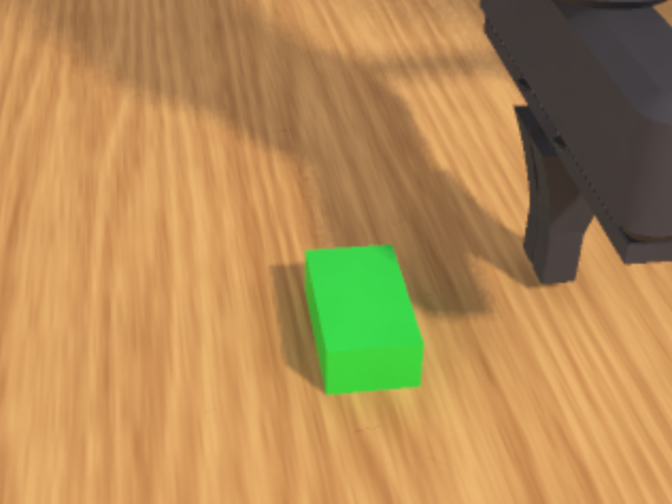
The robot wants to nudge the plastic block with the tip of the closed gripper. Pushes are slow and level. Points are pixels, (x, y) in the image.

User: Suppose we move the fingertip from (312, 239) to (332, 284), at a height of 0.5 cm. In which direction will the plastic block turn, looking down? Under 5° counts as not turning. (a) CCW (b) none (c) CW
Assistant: b
